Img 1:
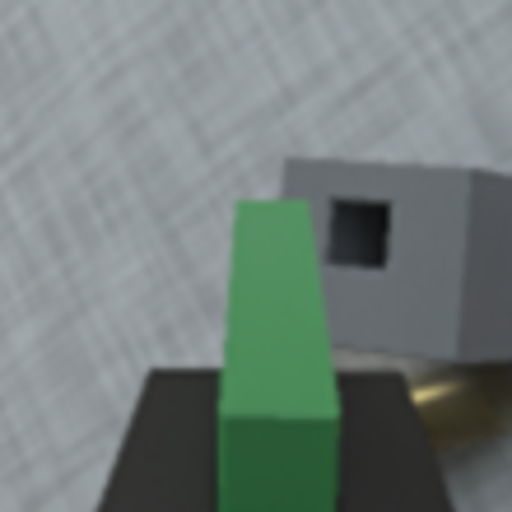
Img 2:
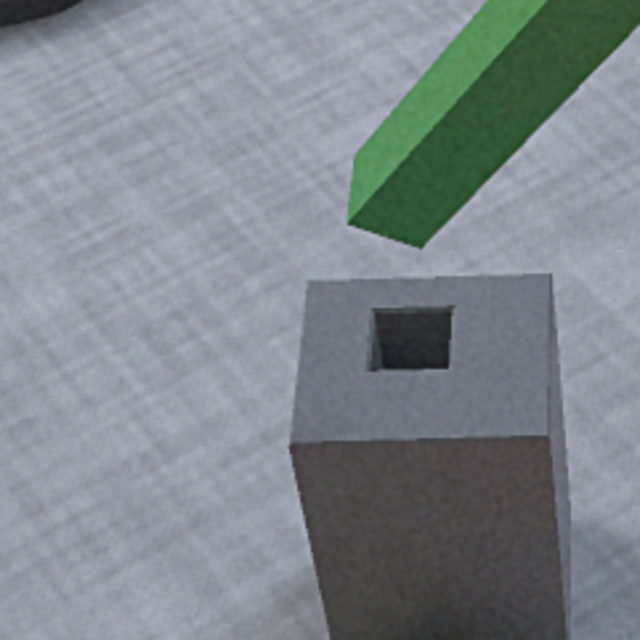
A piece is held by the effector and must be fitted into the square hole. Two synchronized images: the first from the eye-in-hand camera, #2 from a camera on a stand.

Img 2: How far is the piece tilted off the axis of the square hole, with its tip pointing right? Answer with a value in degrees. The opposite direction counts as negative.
-28.7

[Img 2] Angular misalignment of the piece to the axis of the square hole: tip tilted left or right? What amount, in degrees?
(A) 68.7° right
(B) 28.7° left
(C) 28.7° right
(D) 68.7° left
B

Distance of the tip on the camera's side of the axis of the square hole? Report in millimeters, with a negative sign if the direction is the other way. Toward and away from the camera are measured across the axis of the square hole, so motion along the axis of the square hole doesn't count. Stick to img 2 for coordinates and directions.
0.9

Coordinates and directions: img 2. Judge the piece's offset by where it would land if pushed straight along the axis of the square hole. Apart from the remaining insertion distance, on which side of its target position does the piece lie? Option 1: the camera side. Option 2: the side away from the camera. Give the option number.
1

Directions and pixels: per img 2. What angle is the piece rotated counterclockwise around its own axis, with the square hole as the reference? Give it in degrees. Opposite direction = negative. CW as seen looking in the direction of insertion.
0.0

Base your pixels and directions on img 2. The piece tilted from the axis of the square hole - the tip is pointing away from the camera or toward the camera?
Away

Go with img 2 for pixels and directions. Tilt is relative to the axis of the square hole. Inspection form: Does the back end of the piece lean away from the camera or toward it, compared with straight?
The back end leans 20.6° toward the camera.

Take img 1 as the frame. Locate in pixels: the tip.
(271, 234)

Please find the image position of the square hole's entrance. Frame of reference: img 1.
(358, 235)

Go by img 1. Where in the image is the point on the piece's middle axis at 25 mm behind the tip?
(272, 286)

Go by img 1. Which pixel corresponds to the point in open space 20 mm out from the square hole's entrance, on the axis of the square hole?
(287, 228)

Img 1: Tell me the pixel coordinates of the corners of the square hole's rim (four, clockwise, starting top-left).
(331, 199), (390, 204), (385, 271), (326, 265)

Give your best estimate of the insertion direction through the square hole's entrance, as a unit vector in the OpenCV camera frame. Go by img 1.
[0.53, -0.04, 0.84]

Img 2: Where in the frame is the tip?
(386, 203)

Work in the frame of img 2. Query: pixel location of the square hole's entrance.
(411, 338)

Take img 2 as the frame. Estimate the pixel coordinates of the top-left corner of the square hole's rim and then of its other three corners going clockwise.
(374, 311), (451, 308), (448, 366), (369, 368)

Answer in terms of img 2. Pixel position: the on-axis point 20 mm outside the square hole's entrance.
(393, 218)

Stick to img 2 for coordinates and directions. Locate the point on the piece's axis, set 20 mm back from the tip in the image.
(465, 117)

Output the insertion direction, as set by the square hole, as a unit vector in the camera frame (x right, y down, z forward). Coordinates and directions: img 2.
[0.05, 0.65, 0.76]

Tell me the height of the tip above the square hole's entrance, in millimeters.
23.4 mm

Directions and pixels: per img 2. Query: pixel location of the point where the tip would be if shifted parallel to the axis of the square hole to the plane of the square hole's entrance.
(407, 344)

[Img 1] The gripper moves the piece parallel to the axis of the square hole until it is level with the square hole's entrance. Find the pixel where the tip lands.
(355, 241)
